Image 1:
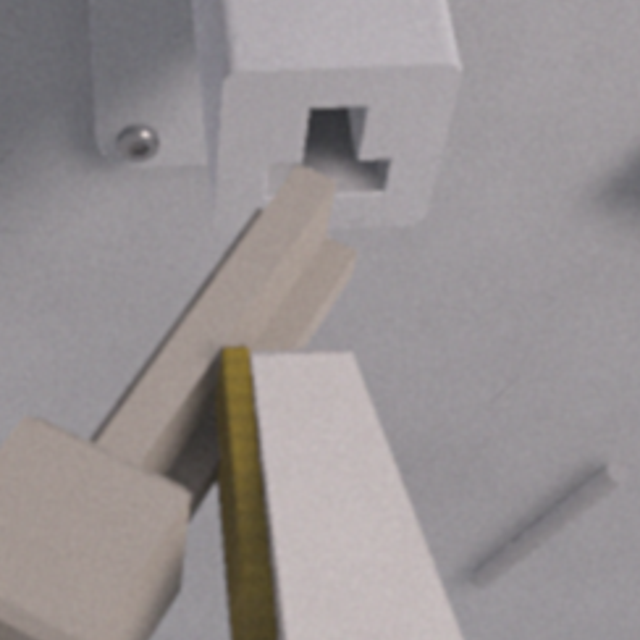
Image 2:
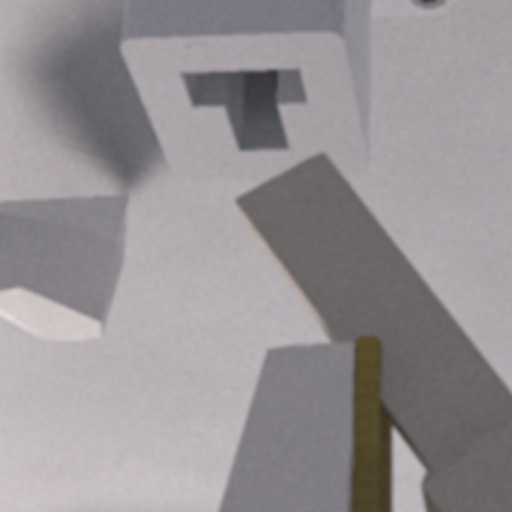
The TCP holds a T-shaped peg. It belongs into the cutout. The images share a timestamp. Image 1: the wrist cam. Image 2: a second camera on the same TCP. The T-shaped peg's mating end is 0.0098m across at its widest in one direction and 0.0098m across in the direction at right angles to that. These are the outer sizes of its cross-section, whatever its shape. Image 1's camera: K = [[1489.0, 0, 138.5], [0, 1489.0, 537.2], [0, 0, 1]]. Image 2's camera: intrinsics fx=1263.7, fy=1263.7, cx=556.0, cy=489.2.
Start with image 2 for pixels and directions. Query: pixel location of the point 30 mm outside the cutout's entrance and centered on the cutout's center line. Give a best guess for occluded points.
(237, 378)
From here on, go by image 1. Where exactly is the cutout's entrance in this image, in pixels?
(330, 153)
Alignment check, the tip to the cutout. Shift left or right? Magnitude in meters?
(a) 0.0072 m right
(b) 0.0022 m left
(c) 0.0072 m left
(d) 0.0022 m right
d
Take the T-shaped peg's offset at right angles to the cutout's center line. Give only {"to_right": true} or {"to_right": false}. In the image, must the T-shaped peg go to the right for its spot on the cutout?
{"to_right": true}
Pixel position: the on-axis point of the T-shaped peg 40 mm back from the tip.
(72, 554)
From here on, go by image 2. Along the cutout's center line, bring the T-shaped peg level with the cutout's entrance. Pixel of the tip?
(288, 129)
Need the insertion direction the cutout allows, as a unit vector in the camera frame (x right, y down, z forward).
[-0.05, -0.91, 0.41]
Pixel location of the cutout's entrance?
(253, 112)
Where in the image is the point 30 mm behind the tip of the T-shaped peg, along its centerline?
(457, 430)
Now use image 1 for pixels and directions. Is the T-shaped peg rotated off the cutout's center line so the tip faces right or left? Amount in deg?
Right, 31°
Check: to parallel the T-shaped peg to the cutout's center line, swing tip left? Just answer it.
Yes
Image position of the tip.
(312, 209)
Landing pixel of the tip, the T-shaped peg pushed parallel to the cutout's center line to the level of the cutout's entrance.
(302, 133)
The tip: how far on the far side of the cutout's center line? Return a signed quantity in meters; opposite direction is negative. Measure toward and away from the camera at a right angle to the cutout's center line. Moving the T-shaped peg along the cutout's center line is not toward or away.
-0.0033
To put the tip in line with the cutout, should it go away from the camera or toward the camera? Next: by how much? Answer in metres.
Away, 0.0033 m
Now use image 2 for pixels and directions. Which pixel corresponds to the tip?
(284, 201)
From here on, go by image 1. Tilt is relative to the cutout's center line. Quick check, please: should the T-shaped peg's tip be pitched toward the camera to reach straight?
Yes
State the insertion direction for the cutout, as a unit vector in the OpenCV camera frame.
[-0.05, -0.87, 0.48]
